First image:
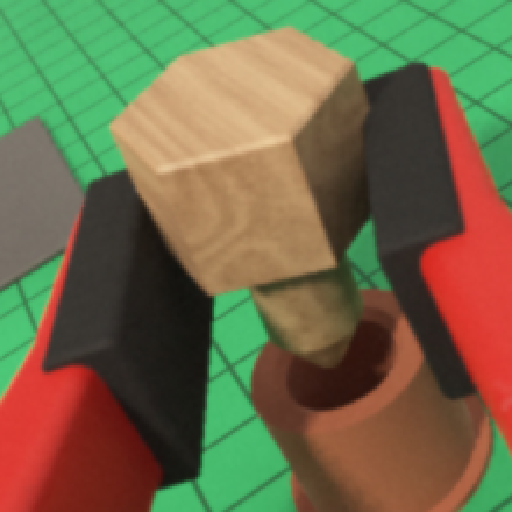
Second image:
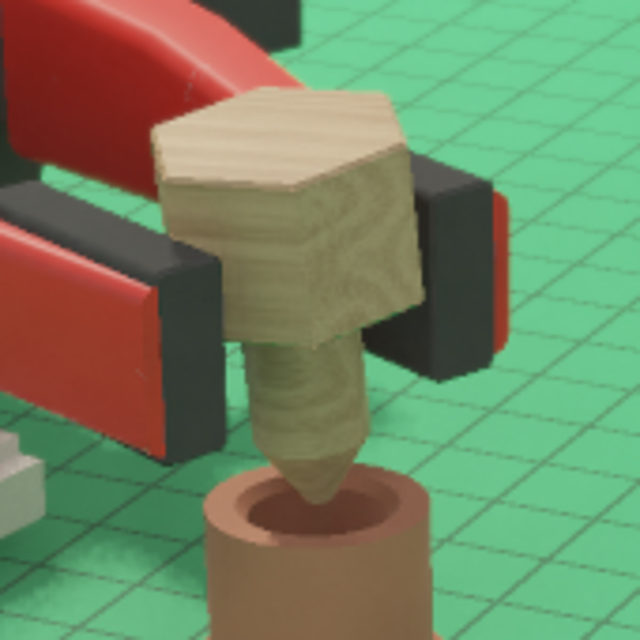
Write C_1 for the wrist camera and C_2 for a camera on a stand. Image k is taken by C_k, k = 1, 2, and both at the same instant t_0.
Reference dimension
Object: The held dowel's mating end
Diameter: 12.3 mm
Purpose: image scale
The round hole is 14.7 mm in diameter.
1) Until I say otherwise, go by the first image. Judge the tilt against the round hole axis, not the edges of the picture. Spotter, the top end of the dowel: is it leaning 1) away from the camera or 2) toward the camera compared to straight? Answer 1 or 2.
2
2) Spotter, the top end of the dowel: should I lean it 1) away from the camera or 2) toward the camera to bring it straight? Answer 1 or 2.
1
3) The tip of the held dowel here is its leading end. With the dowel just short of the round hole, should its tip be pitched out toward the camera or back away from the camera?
Out toward the camera
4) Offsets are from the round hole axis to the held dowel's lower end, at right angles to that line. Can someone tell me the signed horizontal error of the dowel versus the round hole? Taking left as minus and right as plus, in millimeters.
-0.8 mm
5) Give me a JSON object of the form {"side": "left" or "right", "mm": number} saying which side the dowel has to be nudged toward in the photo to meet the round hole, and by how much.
{"side": "right", "mm": 0.8}
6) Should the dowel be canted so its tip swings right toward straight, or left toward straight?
Right
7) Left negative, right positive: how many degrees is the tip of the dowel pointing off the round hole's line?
-6°
